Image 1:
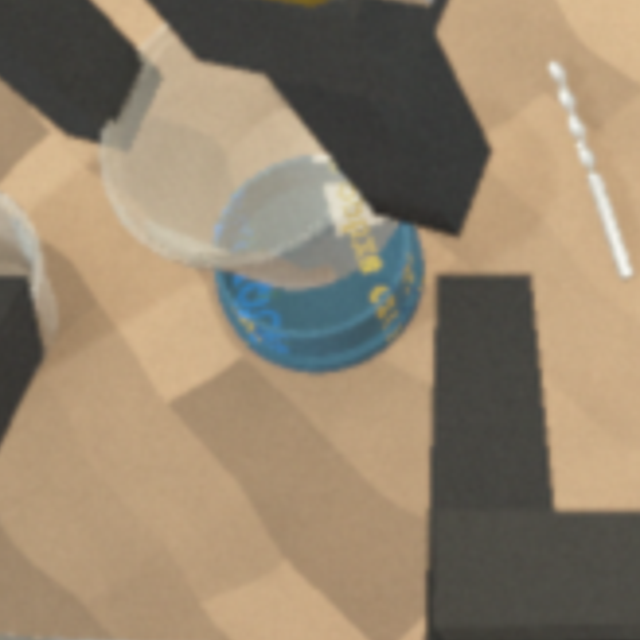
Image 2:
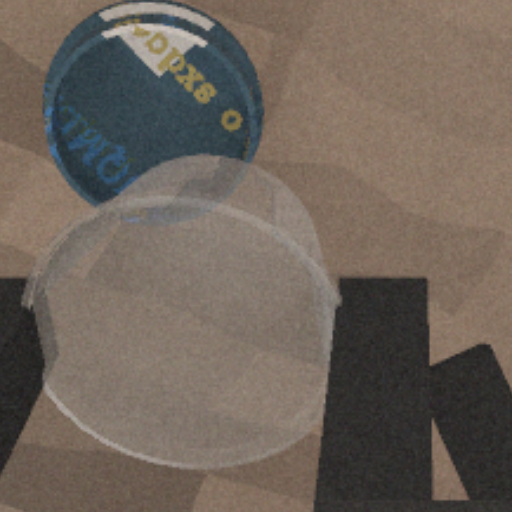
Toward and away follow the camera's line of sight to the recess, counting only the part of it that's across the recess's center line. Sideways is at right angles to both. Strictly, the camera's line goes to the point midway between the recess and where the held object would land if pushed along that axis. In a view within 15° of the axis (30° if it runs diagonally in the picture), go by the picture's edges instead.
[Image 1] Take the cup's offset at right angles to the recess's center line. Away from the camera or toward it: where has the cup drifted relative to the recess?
Toward it

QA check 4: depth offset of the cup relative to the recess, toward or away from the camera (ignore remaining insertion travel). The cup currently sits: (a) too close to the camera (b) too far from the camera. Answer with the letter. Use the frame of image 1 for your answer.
a

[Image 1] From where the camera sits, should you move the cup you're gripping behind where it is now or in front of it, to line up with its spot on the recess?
Behind

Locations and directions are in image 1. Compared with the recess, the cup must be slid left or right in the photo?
Left

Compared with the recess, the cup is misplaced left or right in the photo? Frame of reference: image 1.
Right

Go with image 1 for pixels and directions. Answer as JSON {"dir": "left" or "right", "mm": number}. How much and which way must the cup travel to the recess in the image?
{"dir": "left", "mm": 3.1}

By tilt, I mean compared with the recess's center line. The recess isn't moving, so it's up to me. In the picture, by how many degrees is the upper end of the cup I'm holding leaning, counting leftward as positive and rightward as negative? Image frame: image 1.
12°
